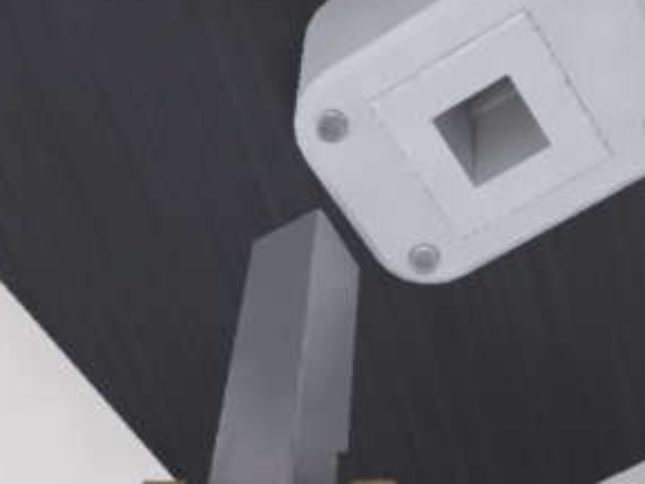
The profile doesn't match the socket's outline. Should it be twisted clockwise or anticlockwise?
anticlockwise
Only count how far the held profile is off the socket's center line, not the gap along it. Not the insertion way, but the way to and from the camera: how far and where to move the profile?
16.3 mm closer to the camera
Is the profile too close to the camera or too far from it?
Too far
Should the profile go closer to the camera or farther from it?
Closer
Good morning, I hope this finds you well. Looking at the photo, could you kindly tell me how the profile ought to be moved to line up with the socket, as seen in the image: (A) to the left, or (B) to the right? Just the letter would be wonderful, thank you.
B
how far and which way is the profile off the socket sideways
22.4 mm left
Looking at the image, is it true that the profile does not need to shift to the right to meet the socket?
No
